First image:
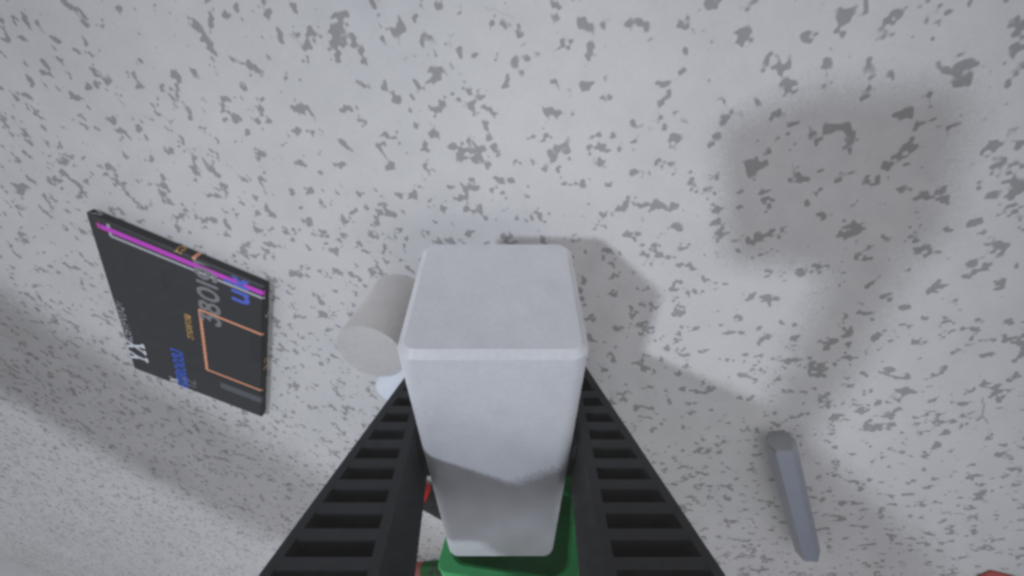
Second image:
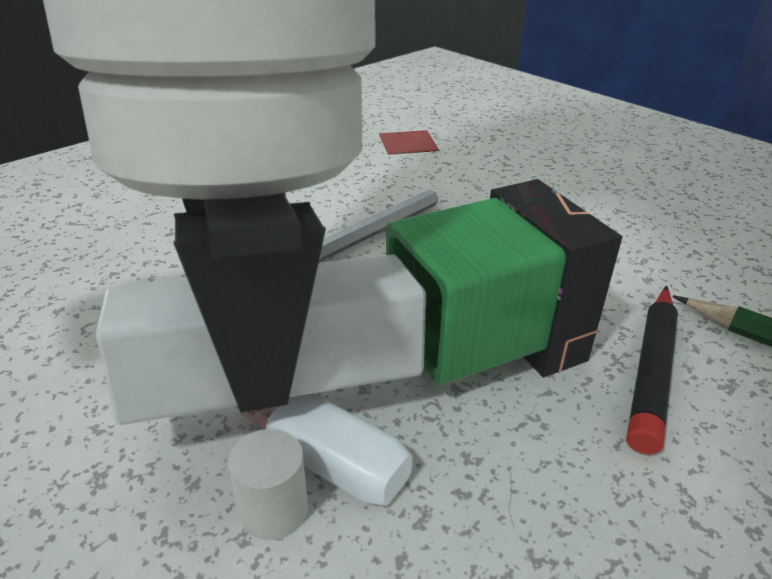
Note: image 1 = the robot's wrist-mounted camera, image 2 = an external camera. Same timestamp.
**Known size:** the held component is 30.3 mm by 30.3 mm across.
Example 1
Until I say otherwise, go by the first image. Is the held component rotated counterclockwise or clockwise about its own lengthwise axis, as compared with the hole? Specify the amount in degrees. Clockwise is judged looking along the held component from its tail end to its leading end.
counterclockwise, 10°
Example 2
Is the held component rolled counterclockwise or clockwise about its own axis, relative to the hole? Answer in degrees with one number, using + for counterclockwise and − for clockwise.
+10
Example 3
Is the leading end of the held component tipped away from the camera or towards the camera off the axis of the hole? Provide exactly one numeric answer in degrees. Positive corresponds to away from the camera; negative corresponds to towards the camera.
+7
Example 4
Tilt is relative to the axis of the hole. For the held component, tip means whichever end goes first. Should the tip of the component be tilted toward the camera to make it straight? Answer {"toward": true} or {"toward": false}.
{"toward": true}
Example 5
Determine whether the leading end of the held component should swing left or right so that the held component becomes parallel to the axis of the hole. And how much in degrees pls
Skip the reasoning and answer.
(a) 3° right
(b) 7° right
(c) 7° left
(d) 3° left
b
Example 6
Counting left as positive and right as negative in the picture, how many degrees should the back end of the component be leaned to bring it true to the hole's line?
7°
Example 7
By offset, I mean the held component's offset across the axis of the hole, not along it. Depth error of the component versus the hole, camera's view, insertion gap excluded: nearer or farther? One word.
farther
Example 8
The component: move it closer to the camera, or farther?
Closer
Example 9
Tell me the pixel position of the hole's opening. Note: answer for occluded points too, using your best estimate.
[516, 508]
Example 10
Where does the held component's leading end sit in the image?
[501, 502]
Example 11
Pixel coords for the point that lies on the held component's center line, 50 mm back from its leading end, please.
[498, 412]
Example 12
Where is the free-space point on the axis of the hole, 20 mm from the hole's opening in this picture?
[506, 474]
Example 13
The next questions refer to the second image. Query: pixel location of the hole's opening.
[412, 303]
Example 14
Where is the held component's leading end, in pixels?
[409, 312]
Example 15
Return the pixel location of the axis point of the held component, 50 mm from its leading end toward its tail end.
[250, 335]
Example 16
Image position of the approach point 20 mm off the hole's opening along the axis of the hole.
[355, 319]
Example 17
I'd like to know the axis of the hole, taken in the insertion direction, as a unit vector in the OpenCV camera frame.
[0.90, -0.25, 0.35]
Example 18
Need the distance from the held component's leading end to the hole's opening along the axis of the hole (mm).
3.1 mm
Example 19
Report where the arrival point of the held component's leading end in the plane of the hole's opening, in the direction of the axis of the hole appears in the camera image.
[418, 310]
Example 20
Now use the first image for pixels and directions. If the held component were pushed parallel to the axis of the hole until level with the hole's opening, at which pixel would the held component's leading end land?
[503, 507]
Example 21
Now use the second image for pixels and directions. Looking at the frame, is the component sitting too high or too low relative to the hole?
Too low
